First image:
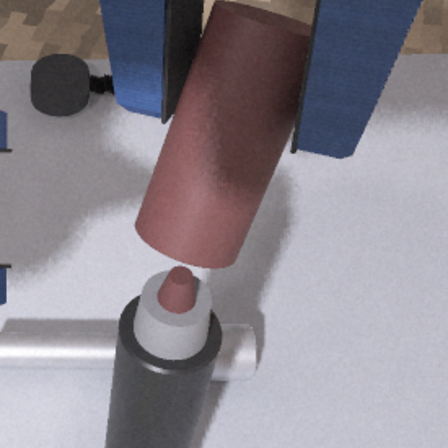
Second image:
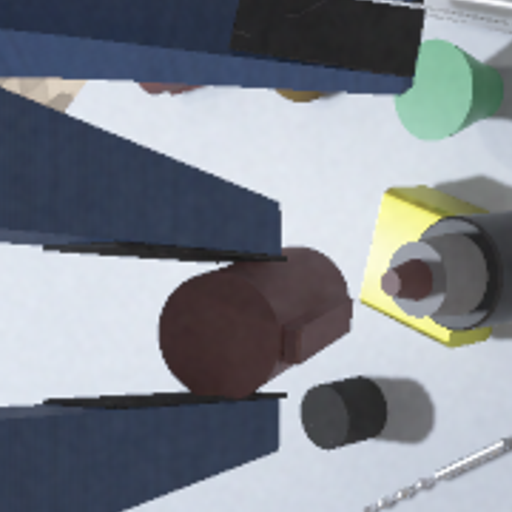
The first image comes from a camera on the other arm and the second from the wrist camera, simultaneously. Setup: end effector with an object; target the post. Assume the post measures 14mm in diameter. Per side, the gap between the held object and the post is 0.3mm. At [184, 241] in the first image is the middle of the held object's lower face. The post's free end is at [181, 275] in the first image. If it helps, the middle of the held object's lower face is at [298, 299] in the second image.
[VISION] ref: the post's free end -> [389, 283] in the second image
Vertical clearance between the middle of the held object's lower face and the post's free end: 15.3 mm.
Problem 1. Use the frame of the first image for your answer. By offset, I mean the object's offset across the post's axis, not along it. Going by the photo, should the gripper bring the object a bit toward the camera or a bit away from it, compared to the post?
A bit away from the camera, 5.5 mm.

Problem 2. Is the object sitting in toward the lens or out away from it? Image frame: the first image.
in

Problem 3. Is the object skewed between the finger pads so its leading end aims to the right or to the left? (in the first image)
left

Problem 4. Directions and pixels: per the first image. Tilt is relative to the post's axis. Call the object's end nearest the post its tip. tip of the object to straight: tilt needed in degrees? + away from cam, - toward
+26°

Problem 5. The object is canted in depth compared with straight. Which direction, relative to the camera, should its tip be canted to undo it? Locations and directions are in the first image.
Away from the camera
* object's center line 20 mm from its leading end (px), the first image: [232, 121]
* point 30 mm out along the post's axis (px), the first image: [206, 148]
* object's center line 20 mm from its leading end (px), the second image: [256, 318]
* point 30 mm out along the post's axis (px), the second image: [251, 303]
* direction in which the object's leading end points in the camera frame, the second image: [0.30, -0.19, 0.93]
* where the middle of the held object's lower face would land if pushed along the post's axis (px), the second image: [364, 289]
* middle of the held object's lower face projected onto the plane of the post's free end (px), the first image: [173, 299]

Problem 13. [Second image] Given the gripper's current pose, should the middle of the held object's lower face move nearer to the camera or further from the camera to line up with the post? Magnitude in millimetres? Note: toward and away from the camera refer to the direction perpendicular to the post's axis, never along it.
5.5 mm nearer

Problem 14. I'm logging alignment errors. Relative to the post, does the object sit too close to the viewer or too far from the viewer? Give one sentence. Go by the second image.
It sits too far from the viewer.
